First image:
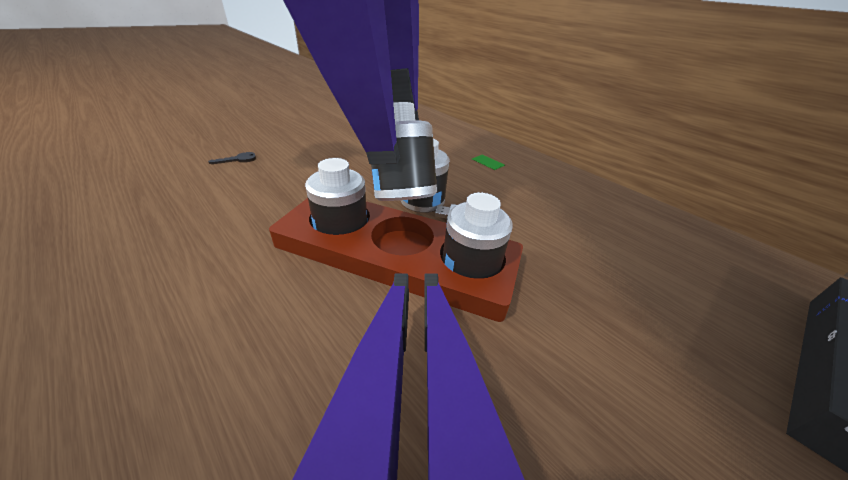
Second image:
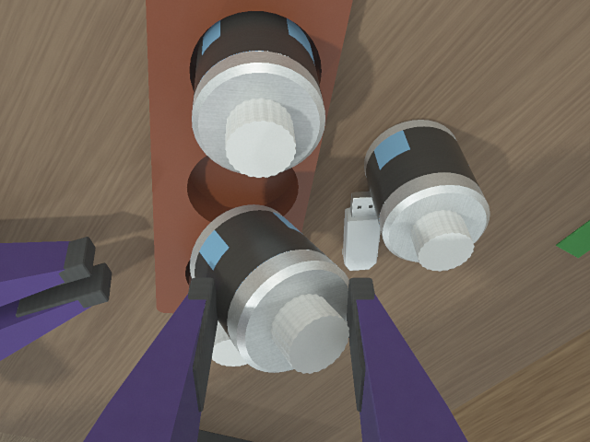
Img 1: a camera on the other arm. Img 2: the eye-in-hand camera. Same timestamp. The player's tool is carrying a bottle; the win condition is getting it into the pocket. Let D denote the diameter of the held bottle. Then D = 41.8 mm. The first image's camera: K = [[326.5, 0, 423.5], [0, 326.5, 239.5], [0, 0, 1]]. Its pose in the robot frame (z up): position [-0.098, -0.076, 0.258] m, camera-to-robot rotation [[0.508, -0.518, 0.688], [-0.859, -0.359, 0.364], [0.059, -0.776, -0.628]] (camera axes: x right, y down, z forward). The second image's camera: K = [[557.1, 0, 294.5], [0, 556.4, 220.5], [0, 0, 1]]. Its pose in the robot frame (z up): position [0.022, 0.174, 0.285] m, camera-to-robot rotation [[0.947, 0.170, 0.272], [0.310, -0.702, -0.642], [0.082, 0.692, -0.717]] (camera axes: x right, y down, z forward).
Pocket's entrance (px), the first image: (402, 234)
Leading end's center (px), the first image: (406, 197)
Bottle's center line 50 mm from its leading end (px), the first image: (398, 119)
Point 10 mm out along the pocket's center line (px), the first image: (403, 223)
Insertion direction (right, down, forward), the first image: [-0.06, 0.78, 0.63]
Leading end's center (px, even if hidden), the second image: (241, 253)
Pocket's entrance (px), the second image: (243, 190)
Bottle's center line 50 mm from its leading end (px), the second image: (306, 329)
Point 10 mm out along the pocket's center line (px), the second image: (243, 206)
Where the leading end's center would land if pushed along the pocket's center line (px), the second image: (240, 194)
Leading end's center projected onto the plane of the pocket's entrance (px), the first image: (405, 236)
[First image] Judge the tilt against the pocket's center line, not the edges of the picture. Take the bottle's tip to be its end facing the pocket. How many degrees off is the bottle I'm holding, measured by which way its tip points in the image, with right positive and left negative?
7°
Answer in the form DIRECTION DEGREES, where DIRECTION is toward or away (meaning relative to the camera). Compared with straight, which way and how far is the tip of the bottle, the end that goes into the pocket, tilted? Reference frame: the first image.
toward 27
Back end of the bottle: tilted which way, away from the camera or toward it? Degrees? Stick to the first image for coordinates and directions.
Away from the camera, 27°
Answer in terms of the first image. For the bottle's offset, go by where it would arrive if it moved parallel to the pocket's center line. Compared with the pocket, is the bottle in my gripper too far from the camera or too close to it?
It's too close to the camera.
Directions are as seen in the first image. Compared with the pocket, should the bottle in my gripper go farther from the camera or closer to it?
It should go farther from the camera.
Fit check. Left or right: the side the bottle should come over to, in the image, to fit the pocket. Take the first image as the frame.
Left
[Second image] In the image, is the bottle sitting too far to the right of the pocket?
No
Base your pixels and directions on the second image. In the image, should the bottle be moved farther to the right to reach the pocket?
Yes
